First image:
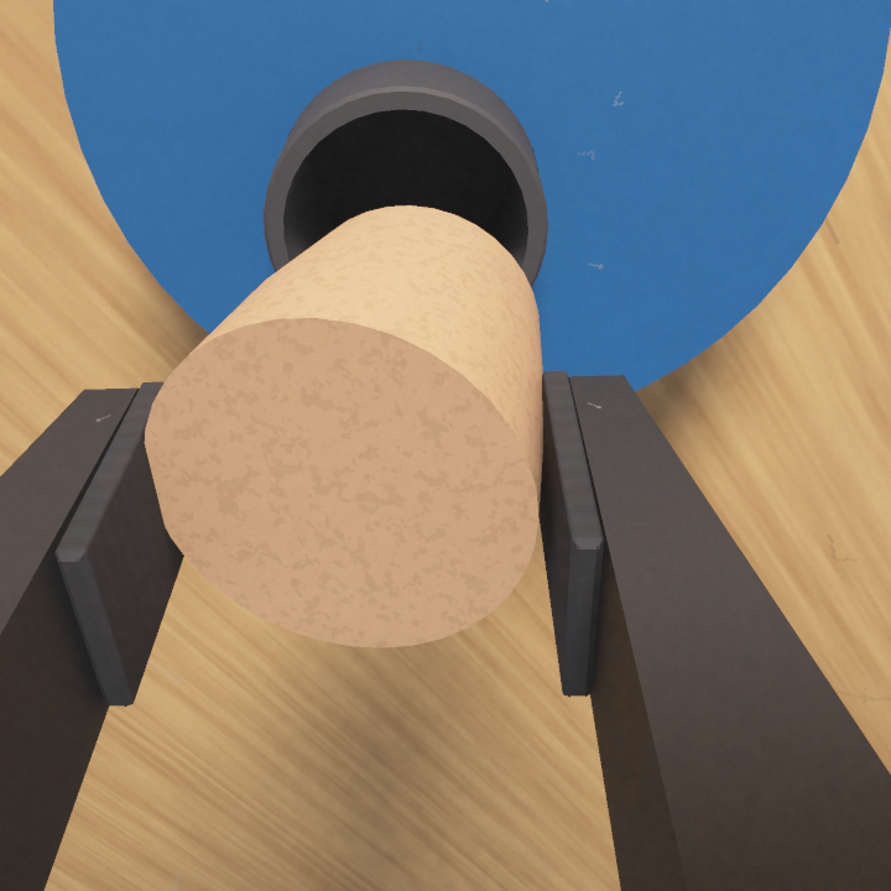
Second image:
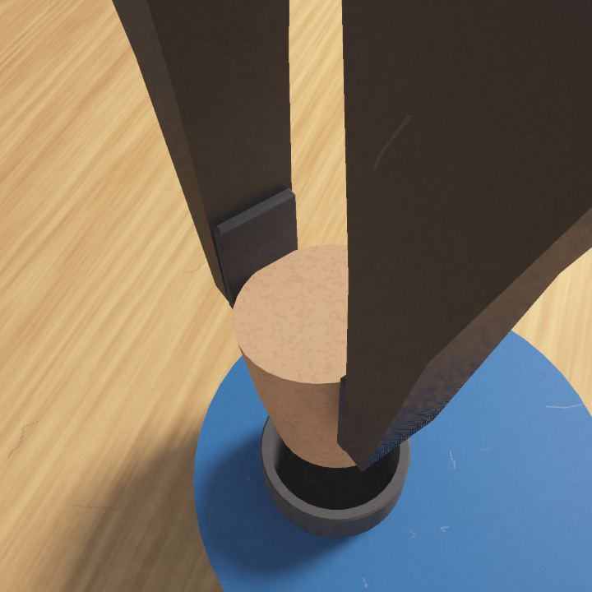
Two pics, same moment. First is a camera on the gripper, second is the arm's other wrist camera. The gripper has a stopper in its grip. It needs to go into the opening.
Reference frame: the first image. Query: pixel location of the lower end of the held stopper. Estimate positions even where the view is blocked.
[416, 325]
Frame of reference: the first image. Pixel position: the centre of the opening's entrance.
[406, 234]
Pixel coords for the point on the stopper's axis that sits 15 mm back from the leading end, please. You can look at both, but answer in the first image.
[374, 418]
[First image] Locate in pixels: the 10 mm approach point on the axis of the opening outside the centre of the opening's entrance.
[402, 275]
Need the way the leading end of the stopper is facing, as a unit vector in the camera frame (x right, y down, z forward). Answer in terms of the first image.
[0.18, -0.55, 0.82]
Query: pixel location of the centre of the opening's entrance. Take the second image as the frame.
[334, 444]
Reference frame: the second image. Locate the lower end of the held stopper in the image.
[338, 410]
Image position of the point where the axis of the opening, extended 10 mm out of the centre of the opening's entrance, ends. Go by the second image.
[335, 422]
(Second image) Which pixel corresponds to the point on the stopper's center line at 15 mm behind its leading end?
[330, 353]
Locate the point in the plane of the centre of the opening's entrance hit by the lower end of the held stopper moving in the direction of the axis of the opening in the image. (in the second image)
[336, 452]
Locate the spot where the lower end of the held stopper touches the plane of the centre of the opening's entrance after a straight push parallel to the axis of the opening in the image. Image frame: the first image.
[420, 241]
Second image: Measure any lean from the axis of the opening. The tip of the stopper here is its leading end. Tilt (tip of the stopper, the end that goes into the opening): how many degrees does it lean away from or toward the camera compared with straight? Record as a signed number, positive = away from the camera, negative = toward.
-8°
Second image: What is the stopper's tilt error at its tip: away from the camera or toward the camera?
The tip is off by 8° toward the camera.
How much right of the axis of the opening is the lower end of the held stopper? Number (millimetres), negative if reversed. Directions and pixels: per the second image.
0.3
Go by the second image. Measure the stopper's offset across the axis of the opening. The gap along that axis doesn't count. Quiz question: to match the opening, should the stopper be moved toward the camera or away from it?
Away from it
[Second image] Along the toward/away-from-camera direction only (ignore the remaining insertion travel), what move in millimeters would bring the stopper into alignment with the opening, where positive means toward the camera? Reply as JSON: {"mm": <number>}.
{"mm": -1.6}
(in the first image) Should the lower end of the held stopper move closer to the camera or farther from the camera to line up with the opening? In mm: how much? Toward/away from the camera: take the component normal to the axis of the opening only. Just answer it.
0.6 mm closer
